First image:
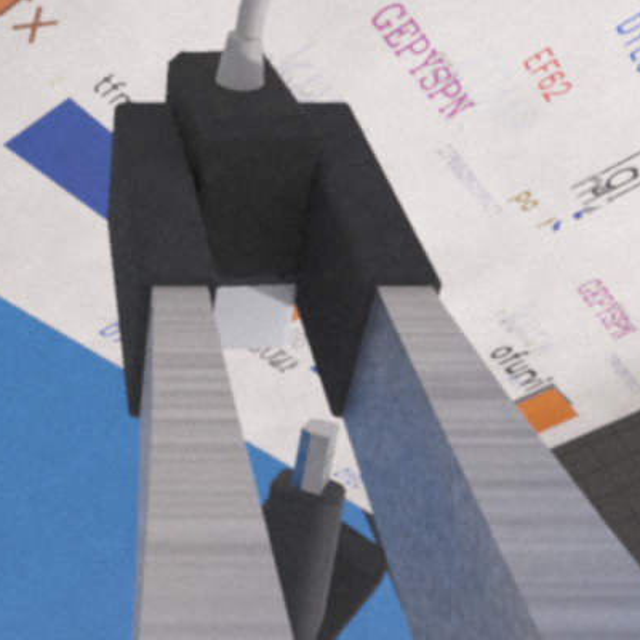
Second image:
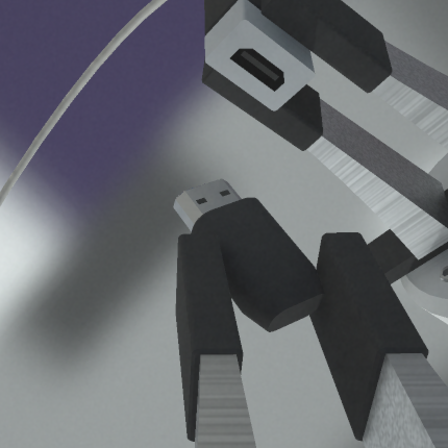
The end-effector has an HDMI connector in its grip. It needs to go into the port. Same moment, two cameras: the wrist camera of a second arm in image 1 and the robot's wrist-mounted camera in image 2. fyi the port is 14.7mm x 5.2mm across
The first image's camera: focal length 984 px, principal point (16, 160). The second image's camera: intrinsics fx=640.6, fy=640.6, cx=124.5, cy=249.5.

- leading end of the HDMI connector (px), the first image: (320, 425)
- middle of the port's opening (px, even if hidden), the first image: (216, 295)
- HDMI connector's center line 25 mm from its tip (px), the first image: (290, 586)
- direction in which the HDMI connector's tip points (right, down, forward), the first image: [0.19, -0.98, 0.03]
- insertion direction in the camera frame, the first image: [-0.01, -0.87, -0.48]
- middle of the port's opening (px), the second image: (260, 67)
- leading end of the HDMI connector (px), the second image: (200, 190)
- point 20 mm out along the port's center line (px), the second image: (266, 120)
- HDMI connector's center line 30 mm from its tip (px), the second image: (280, 292)
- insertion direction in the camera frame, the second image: [0.08, -0.75, 0.66]
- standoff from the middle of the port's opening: 27.5 mm
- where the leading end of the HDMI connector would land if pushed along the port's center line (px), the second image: (200, 116)
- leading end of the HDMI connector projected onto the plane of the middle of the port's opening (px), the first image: (347, 281)
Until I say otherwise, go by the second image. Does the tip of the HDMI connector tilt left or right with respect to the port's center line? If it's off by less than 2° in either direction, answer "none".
left
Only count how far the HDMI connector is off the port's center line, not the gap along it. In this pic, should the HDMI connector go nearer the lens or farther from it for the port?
Nearer
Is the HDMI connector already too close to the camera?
No
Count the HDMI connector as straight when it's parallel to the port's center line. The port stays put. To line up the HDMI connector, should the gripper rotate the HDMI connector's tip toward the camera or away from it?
Rotate the tip 12.5° away from the camera.
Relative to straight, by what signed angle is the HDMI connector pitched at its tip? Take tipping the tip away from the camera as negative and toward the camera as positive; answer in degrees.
+12.5°
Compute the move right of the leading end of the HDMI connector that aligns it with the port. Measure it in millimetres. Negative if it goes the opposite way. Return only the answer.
14.9
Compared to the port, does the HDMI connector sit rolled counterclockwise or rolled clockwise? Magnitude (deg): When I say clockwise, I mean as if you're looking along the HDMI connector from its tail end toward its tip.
counterclockwise, 30.0°
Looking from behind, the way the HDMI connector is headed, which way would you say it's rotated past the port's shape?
Counterclockwise.
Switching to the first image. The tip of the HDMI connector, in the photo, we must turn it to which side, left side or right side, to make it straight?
left
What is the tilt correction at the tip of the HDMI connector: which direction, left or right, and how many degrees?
Left, 2.2°
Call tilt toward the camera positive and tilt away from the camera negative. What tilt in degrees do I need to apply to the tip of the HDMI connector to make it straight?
+32.9°
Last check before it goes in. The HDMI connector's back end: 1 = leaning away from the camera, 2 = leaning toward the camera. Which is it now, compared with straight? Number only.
2
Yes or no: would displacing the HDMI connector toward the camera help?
Yes
